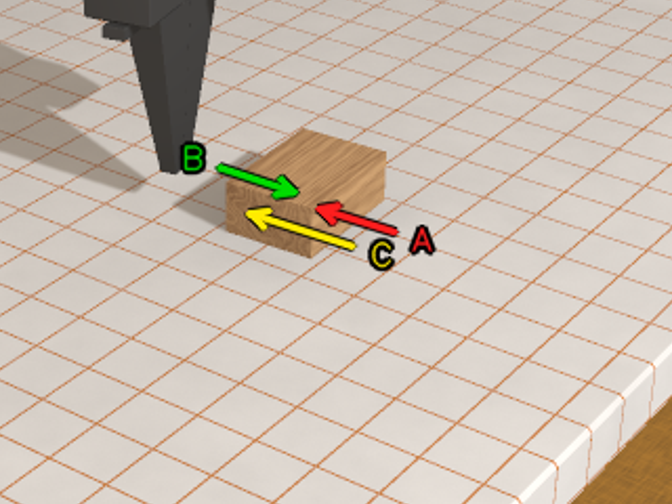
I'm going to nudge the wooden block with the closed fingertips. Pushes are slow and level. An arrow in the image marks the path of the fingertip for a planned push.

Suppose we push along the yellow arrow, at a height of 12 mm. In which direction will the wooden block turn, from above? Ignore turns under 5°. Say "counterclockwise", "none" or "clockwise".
clockwise
